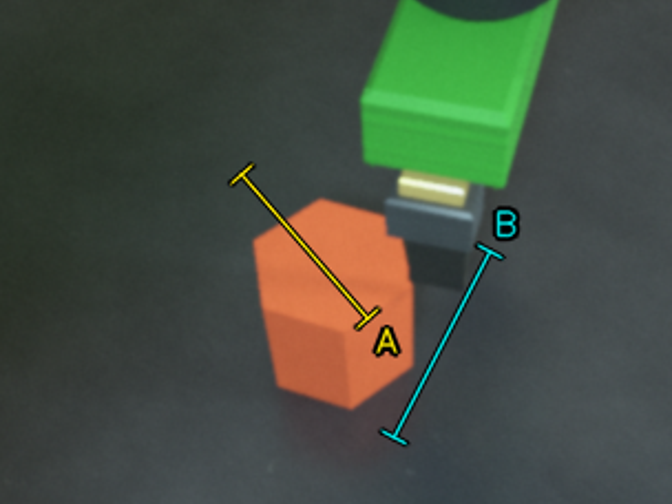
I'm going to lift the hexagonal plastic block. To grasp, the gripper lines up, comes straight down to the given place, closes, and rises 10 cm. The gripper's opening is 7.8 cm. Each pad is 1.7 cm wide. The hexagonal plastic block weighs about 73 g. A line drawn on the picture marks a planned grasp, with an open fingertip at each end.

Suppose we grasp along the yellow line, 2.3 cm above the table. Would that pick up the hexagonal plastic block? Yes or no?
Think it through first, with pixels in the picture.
Open fingertips: (241, 174) and (367, 318)
Way in: a finger hits the hexagonal plastic block at (386, 268).
Answer: No
